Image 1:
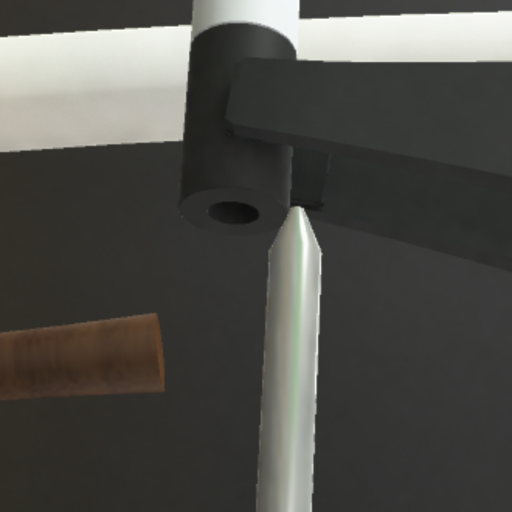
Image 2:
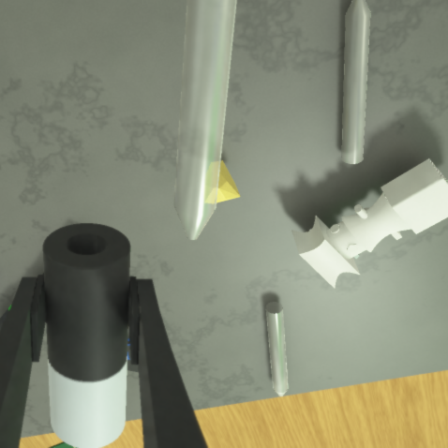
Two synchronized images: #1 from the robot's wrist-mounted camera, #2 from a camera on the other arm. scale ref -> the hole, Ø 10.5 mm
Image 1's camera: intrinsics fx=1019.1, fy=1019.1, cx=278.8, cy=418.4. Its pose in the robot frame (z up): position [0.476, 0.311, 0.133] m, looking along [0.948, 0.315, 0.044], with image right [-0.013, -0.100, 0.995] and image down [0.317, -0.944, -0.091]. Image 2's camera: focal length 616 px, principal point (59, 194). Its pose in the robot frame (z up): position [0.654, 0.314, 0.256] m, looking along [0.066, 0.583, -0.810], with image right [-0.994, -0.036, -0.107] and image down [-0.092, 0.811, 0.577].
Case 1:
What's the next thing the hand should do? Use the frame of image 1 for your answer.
Move the held part 11.8 mm to the left and 24.8 mm away from the viewer. Then guide it straight in.
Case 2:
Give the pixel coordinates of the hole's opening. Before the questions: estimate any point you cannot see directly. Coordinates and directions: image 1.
(233, 213)
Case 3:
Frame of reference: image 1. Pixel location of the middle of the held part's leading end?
(297, 209)
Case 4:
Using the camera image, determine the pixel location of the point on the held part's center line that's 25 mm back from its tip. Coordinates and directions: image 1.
(291, 346)
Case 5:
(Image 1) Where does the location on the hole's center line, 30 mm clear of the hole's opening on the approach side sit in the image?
(224, 356)
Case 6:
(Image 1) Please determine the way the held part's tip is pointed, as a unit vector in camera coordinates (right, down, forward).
[0.05, -0.97, 0.24]
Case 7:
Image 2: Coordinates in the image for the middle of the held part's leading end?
(192, 237)
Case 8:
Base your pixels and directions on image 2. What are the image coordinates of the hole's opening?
(86, 243)
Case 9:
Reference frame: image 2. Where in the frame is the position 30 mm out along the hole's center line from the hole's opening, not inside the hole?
(85, 132)
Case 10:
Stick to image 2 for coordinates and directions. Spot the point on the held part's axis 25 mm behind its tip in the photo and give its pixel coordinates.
(200, 132)
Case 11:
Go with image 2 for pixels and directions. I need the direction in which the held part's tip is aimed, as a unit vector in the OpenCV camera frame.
[0.03, 0.89, 0.45]
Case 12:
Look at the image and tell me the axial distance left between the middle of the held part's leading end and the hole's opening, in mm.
10.3
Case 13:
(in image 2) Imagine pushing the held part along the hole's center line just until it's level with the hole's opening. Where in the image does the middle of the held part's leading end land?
(188, 275)
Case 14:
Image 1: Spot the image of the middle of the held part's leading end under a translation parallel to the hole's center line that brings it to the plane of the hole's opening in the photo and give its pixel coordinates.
(299, 155)
